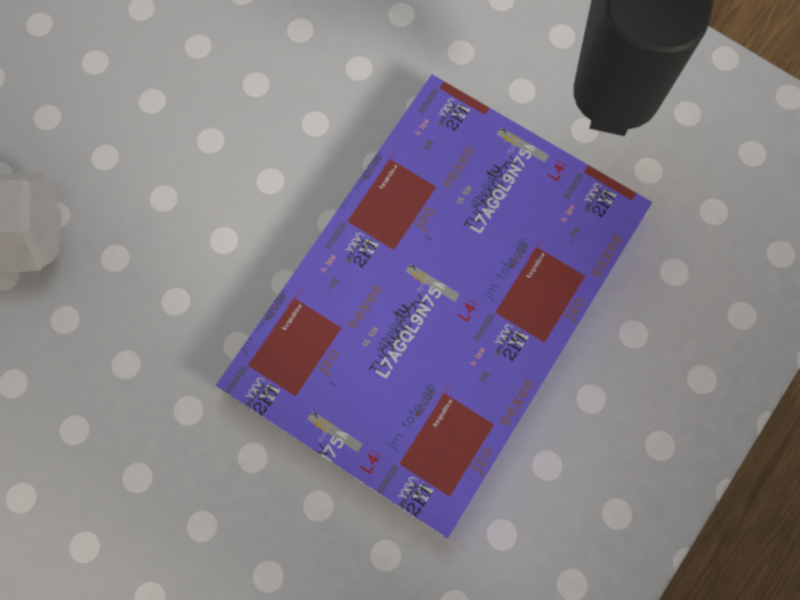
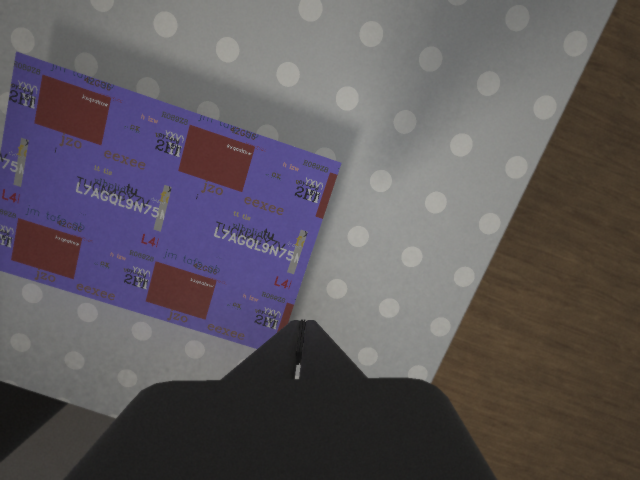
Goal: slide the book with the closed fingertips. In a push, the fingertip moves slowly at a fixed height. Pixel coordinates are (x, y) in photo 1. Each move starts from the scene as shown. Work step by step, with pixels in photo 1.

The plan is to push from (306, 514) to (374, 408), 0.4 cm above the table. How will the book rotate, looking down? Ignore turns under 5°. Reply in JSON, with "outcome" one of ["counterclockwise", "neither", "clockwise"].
Center of mass: (438, 296)
Looking along the push, its line passes 0.3 cm right of the center of mass.
That leaves almost no lever to turn it.
Answer: {"outcome": "neither"}

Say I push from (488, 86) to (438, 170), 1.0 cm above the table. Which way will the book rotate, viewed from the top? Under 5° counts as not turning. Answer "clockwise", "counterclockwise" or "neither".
Center of mass: (438, 296)
Looking along the push, its line passes 3.5 cm right of the center of mass.
Pushing on the right turns it counterclockwise.
Answer: counterclockwise

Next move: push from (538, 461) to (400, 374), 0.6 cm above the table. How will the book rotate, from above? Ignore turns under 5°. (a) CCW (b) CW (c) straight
Center of mass: (438, 296)
Looking along the push, its line passes 4.5 cm left of the center of mass.
Pushing on the left turns it clockwise.
Answer: b
